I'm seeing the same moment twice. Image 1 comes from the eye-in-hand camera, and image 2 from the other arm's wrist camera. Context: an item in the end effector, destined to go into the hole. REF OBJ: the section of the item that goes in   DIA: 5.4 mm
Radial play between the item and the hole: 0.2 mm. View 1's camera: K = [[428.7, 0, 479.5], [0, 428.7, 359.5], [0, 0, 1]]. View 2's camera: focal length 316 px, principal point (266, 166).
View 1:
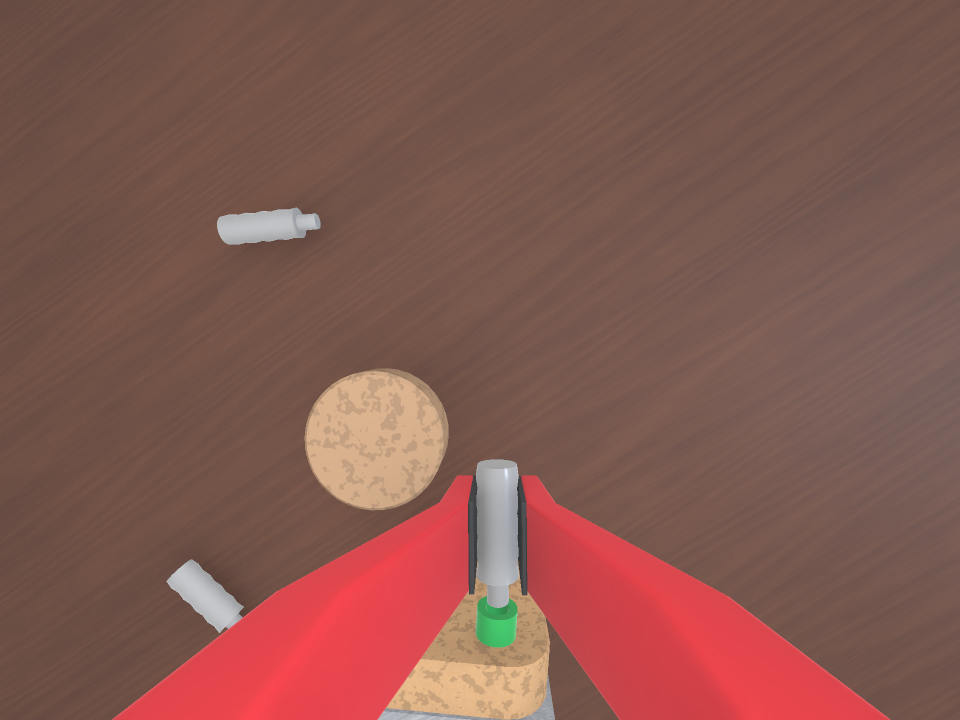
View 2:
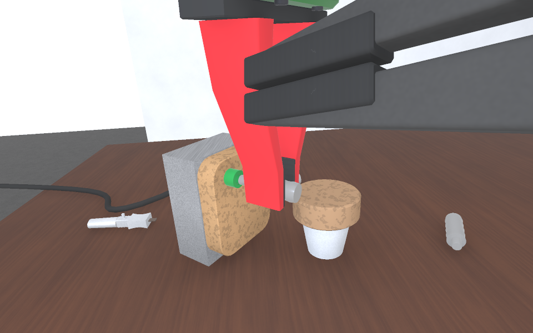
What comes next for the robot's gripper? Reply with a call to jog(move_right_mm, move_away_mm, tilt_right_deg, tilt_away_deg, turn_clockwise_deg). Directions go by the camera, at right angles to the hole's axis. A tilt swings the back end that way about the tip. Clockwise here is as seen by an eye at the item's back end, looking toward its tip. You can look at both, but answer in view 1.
jog(0.0, 0.1, 4, -2, 0)
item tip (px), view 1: (497, 601)
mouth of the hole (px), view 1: (497, 606)
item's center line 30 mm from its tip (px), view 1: (497, 479)
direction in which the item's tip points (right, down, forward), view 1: [0.01, 1.00, 0.00]
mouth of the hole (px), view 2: (239, 179)
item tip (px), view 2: (240, 179)
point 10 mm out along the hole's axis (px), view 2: (253, 182)
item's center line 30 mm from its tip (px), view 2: (290, 191)
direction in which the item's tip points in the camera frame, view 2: [-0.86, -0.18, 0.47]
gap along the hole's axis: 1.3 mm
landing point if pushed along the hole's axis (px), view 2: (239, 179)
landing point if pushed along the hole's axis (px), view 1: (497, 607)
